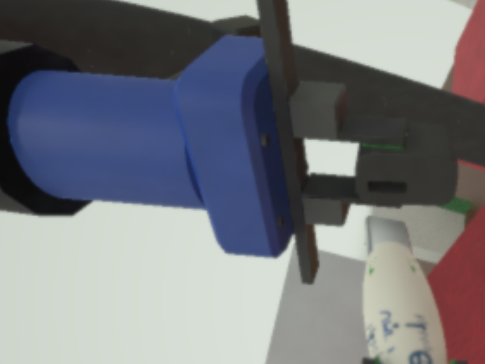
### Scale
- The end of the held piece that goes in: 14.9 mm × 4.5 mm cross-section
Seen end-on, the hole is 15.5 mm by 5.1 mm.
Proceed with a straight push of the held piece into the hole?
Not yet. Swing the held piece's tail end 8 degrees to the left, pivoting on its leading end. Roll it 16 degrees anticlockwise, as seen from its tail end. Then slide it straight in.

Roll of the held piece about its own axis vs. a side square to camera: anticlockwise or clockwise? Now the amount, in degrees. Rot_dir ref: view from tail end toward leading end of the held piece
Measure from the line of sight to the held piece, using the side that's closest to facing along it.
25 degrees clockwise

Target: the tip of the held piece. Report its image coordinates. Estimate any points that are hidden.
(385, 223)

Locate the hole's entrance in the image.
(387, 187)

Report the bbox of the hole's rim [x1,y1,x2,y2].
[367, 180, 407, 193]

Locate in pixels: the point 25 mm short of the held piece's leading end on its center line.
(393, 271)

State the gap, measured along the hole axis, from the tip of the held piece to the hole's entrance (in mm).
23.7

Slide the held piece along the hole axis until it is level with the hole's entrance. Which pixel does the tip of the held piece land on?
(387, 187)

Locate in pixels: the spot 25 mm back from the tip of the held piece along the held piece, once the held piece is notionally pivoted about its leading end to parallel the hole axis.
(382, 270)
